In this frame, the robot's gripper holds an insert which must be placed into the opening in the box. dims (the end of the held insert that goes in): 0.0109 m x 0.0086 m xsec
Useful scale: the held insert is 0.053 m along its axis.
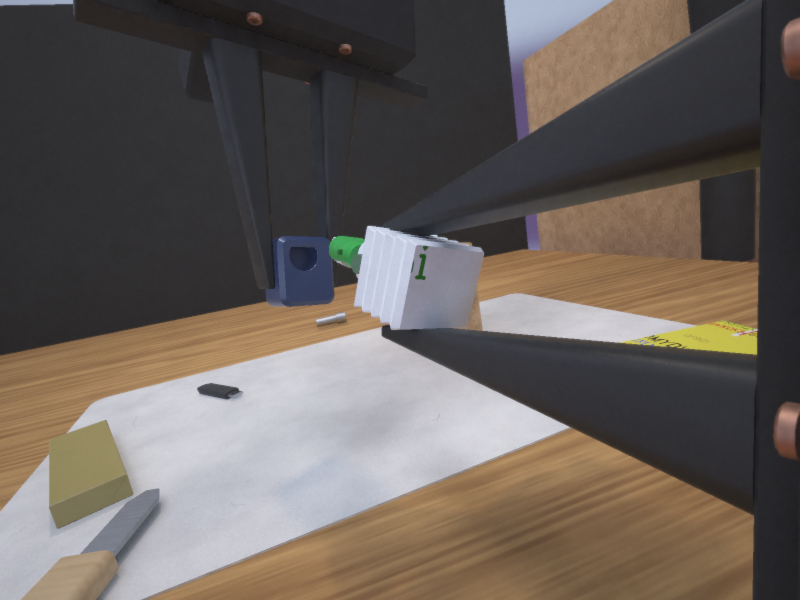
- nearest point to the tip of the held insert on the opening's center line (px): (333, 250)

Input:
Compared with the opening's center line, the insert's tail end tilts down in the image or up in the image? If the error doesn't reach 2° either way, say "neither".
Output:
down

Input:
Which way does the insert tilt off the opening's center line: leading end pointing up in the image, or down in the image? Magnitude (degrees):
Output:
up, 17°
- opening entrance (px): (304, 255)

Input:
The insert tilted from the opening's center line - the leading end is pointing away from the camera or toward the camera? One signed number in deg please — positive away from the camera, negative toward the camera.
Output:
5

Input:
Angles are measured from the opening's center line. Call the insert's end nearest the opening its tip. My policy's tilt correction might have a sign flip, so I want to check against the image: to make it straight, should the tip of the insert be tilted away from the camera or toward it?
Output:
The tip should be tilted toward the camera.

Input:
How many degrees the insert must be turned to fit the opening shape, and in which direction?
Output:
4° counterclockwise

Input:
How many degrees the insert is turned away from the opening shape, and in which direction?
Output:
4° clockwise

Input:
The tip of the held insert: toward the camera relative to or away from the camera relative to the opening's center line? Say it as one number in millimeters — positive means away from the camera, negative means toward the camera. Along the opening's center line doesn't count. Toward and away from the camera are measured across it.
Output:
3.1
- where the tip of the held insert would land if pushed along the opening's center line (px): (310, 252)
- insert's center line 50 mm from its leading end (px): (436, 286)
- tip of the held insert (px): (341, 245)
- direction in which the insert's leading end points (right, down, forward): [-0.58, -0.30, 0.76]
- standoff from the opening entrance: 23.1 mm
